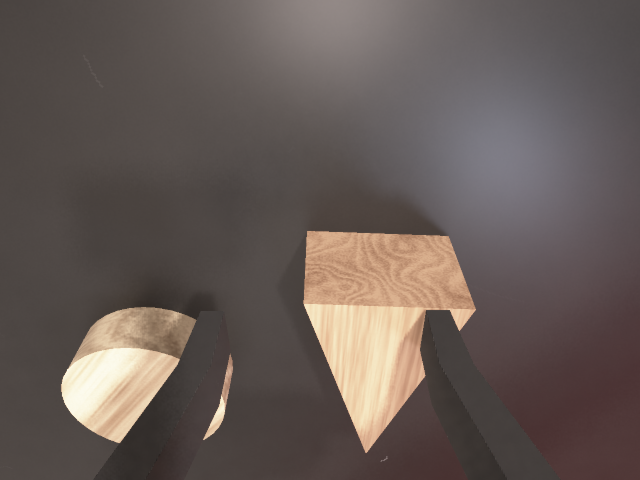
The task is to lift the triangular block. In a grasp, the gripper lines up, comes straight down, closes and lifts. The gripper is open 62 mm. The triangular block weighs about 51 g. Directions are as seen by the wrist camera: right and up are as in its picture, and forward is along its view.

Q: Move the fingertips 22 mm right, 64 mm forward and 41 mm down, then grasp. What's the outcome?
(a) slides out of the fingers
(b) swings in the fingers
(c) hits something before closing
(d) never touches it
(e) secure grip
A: e

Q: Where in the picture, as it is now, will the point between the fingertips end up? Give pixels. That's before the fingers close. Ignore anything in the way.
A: [372, 395]

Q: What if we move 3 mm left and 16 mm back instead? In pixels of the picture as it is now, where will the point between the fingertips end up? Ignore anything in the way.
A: [316, 341]

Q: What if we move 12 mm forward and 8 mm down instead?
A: [324, 348]

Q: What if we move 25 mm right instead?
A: [402, 331]

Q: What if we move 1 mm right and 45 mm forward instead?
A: [325, 310]

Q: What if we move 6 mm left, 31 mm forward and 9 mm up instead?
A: [307, 292]

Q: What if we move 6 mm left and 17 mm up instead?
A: [306, 278]

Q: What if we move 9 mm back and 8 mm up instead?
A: [325, 308]
